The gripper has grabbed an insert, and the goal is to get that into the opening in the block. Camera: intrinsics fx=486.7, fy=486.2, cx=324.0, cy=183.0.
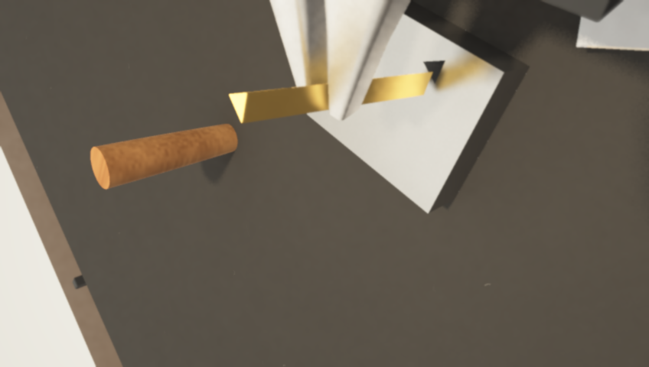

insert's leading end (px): (422, 80)
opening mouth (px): (434, 68)
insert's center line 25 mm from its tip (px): (372, 86)
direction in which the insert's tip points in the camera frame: [0.75, -0.21, 0.62]
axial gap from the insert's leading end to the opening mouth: 4 mm
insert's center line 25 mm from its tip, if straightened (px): (376, 89)
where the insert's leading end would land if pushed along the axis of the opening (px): (429, 79)
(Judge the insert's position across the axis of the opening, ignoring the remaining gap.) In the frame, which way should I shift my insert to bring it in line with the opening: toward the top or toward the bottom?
top
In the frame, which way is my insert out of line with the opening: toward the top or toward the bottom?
bottom
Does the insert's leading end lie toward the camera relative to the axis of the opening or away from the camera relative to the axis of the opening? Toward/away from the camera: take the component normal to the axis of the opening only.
away
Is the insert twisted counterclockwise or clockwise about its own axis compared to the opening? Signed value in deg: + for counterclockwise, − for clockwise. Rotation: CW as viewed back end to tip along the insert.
3
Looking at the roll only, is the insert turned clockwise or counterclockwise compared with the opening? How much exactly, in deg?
3° counterclockwise
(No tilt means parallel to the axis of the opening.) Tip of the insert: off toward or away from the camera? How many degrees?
Toward, 3°
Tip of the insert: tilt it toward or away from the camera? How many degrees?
Away, 3°
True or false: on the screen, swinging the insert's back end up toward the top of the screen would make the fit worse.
True
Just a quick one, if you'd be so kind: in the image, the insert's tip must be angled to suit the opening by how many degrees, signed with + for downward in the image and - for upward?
-3°
